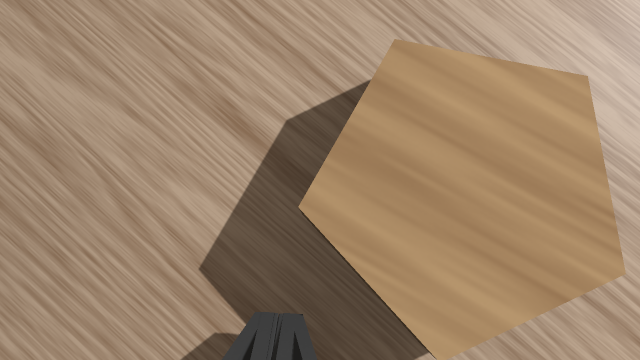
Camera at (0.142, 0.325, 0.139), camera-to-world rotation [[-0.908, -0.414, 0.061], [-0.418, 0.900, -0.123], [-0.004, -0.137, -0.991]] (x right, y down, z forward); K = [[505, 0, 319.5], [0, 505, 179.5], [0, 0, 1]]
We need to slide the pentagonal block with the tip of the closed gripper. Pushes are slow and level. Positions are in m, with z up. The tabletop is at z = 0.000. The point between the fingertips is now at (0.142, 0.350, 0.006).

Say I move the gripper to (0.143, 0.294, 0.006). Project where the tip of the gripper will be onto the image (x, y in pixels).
(365, 141)

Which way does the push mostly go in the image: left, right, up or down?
up

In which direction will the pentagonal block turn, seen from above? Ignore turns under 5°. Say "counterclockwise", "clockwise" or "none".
clockwise

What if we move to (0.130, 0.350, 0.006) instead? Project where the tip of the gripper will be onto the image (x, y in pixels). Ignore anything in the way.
(324, 359)

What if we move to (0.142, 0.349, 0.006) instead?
(281, 332)
